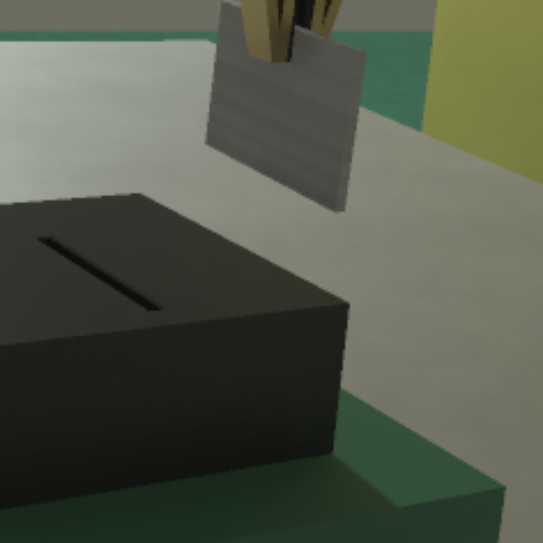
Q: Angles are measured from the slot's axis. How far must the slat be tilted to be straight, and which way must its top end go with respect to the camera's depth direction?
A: 2 degrees, top end away from the camera

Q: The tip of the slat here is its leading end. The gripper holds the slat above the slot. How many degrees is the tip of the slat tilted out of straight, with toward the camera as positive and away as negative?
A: -2°

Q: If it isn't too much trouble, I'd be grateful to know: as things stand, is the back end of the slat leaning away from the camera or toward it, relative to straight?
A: Toward

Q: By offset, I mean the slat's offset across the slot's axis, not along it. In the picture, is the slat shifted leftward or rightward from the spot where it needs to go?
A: It's shifted rightward.

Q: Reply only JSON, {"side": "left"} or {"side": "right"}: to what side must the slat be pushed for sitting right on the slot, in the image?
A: {"side": "left"}

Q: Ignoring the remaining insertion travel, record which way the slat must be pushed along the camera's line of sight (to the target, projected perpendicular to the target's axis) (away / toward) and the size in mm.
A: Toward, 8.2 mm
